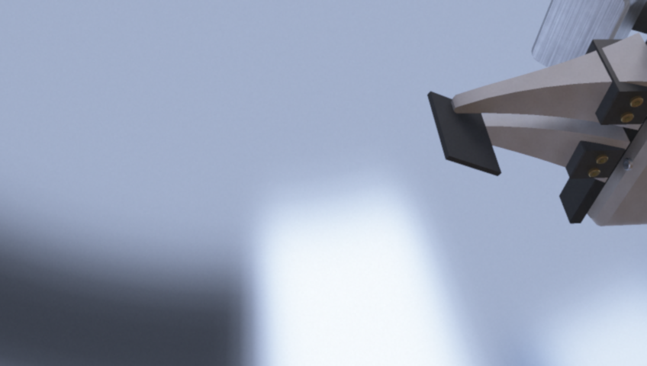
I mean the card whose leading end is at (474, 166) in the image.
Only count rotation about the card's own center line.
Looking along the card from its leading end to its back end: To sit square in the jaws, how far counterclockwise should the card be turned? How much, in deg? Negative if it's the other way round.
25
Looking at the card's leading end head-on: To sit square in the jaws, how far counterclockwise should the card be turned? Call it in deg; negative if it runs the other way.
25
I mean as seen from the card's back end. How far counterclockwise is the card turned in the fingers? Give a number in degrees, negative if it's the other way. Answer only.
25
